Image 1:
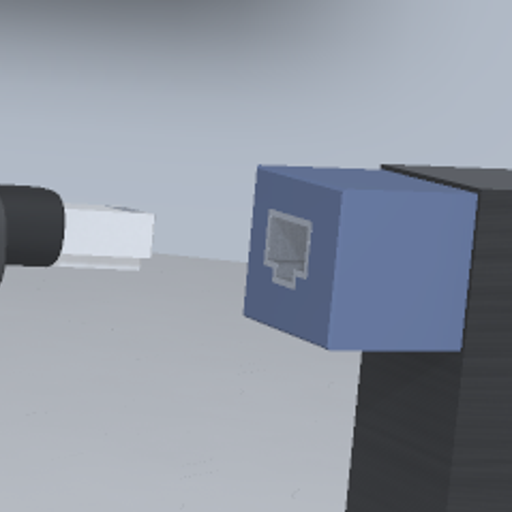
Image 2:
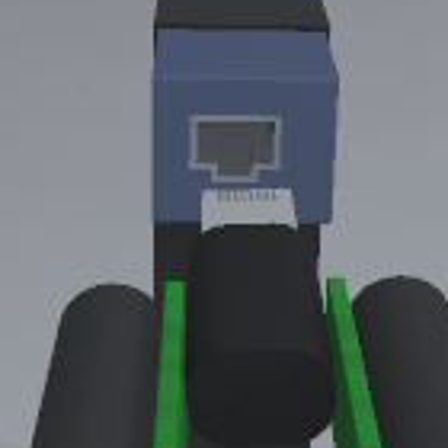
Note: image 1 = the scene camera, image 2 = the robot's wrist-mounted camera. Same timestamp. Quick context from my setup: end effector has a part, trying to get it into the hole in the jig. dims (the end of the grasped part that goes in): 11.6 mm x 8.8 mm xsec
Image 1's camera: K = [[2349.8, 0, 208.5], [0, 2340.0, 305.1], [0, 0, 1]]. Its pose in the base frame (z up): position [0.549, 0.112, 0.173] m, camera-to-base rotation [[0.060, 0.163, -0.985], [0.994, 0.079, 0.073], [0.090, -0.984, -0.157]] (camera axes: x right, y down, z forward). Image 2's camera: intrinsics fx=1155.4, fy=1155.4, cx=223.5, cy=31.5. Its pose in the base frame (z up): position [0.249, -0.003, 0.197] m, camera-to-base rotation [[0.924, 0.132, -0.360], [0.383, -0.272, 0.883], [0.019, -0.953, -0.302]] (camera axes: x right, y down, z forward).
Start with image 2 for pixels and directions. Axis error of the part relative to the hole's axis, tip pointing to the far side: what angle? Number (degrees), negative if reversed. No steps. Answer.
+1.7
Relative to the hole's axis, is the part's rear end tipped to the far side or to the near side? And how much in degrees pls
1.7° to the near side
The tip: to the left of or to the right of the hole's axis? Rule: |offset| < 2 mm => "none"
none
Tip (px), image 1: (137, 232)
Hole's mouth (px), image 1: (287, 243)
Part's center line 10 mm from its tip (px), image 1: (76, 228)
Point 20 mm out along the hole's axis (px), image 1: (172, 240)
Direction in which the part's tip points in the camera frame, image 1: [0.89, 0.04, 0.46]
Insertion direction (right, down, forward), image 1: [0.89, 0.01, 0.45]
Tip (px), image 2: (246, 211)
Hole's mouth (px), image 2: (235, 142)
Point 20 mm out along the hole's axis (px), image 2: (237, 199)
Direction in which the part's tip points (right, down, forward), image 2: [-0.01, -0.27, 0.96]
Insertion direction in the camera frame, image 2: [-0.01, -0.30, 0.95]
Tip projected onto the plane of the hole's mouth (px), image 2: (241, 134)
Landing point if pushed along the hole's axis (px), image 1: (291, 236)
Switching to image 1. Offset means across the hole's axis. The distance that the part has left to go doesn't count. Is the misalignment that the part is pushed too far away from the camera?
No
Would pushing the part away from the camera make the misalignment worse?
No
